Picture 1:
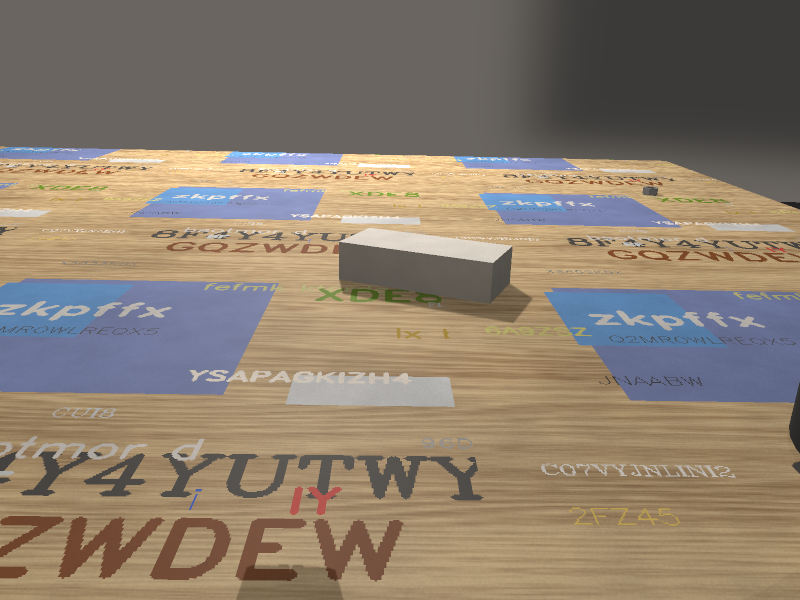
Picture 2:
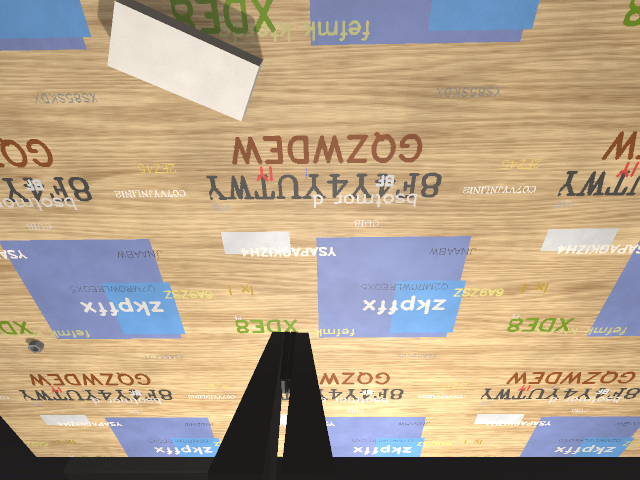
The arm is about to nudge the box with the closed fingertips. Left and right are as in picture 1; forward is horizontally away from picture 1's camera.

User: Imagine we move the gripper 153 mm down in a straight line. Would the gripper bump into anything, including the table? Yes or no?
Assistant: No
